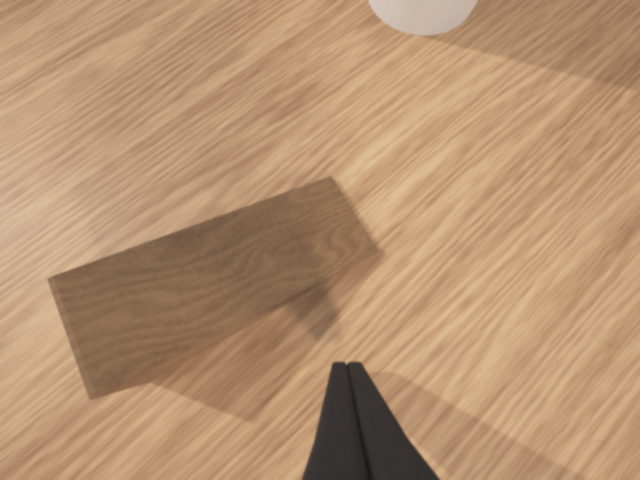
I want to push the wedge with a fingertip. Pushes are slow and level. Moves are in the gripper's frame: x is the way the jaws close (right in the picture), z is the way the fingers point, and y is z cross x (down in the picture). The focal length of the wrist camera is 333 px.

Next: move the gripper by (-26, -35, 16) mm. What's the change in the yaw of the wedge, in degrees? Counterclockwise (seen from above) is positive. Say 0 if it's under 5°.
17

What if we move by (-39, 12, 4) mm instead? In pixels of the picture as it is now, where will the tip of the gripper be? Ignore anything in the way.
(246, 395)

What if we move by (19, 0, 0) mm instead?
(398, 370)
